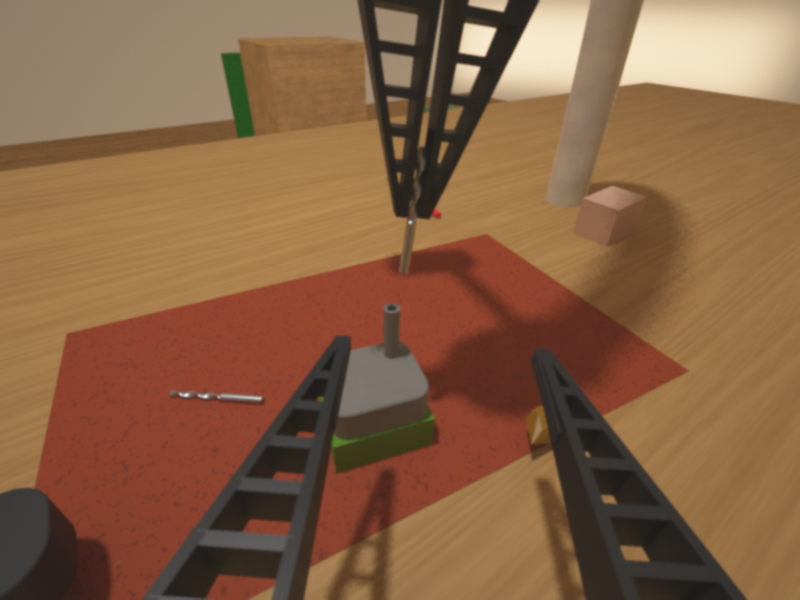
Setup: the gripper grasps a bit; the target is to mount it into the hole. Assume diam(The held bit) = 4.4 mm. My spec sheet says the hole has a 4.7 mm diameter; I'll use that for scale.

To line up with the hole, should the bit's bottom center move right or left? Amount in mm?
Left, 5 mm

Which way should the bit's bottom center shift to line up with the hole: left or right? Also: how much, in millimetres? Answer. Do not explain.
Left, 5 mm

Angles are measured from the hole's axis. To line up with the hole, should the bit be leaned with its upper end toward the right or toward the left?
Its upper end should be leaned toward the left.

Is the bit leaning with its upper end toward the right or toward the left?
Its upper end is leaning toward the right.

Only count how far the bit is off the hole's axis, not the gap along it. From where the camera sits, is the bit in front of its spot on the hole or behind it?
in front

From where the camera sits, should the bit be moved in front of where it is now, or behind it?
behind

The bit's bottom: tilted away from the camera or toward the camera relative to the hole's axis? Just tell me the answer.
Toward

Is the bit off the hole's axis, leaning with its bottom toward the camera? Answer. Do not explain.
Yes
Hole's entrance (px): (391, 307)
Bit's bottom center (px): (403, 272)
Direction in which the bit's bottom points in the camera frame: [-0.13, 0.86, 0.50]
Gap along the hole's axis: 21 mm
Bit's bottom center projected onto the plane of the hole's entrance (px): (402, 309)
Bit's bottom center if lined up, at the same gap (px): (392, 270)
